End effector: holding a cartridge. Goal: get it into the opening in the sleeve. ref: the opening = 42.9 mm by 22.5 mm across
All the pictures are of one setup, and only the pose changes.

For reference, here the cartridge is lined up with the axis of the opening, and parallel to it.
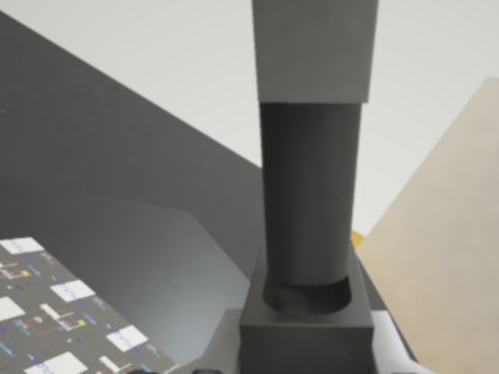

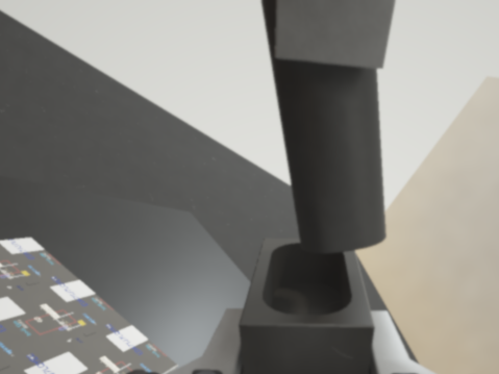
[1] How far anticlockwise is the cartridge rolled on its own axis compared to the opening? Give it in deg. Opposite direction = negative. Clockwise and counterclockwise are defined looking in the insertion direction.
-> 1
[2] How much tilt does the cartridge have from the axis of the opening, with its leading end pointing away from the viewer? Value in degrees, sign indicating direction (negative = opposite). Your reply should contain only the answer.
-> -7
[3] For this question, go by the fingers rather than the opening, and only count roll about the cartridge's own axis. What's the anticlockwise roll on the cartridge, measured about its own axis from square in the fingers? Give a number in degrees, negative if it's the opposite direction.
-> 1
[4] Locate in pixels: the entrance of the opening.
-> [307, 272]

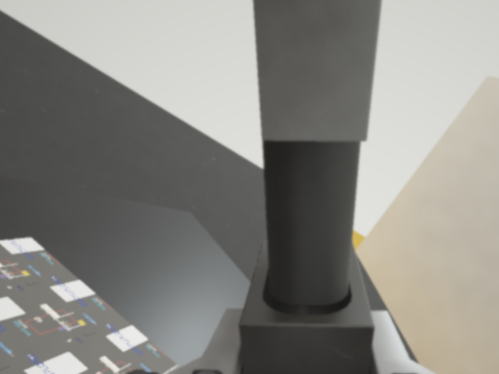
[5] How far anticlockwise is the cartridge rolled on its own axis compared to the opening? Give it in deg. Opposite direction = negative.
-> 0
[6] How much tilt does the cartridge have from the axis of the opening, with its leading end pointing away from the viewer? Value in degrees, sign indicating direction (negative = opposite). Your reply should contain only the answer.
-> 0
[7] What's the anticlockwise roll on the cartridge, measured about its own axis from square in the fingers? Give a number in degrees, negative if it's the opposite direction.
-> 0
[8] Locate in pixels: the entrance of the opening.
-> [307, 272]

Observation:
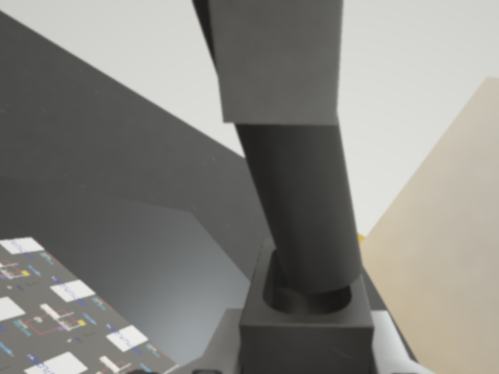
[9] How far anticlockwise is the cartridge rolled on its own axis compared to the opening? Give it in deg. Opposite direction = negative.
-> -1
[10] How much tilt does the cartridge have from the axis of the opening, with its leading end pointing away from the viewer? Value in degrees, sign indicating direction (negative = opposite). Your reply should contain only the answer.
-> 8
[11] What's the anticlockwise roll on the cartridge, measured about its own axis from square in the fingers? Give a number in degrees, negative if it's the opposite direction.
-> -1
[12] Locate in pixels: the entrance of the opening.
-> [307, 272]

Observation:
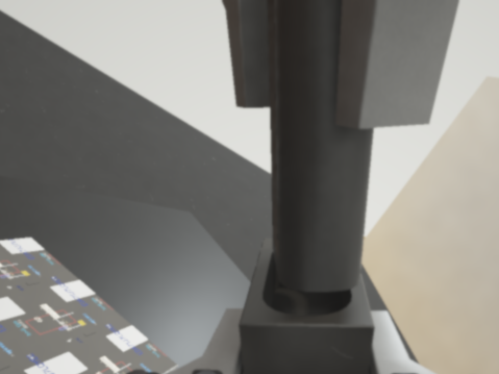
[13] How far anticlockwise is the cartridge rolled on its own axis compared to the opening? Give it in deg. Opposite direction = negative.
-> 9
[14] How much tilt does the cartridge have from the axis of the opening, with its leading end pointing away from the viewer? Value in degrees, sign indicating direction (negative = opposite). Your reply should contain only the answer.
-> -7
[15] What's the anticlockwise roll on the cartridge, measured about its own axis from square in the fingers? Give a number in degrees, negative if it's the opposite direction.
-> -23
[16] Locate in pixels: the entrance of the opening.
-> [307, 272]

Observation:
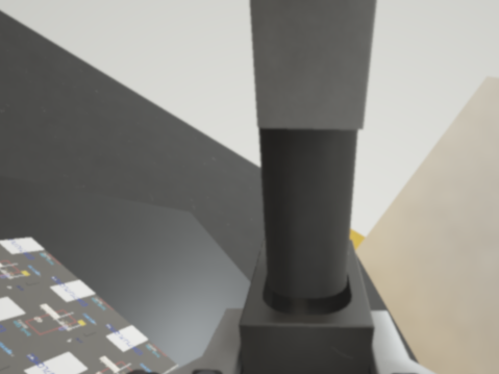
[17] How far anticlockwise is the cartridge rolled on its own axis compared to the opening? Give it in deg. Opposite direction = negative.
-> 0
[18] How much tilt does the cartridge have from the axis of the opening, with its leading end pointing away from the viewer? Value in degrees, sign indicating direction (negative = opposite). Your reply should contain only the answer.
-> 0
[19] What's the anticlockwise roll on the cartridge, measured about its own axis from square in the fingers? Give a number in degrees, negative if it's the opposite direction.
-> 0
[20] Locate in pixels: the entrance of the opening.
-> [307, 272]

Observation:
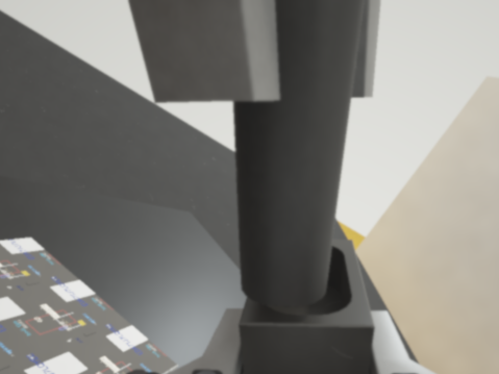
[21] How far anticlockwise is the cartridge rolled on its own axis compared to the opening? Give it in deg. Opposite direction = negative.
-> 3
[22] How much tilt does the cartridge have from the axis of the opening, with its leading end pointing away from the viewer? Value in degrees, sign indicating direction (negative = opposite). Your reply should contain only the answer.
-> 5
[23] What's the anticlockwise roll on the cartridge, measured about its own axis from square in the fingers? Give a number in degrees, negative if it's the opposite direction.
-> 27
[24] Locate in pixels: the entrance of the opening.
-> [307, 272]

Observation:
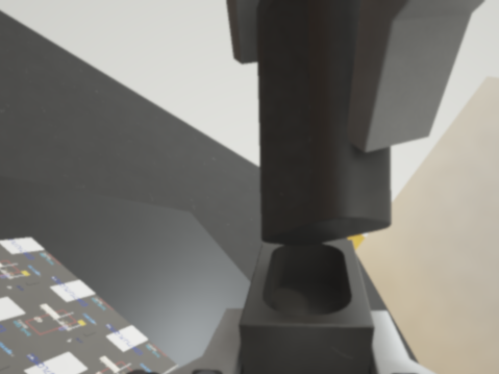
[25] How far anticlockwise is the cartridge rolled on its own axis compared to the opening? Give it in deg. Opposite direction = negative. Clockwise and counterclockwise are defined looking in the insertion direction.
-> 35
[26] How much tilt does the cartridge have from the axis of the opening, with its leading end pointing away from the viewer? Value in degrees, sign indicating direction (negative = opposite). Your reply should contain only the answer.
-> -31
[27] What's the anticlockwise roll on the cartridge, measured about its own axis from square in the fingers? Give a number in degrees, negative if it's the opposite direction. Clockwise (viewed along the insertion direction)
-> -4
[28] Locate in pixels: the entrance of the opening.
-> [307, 272]
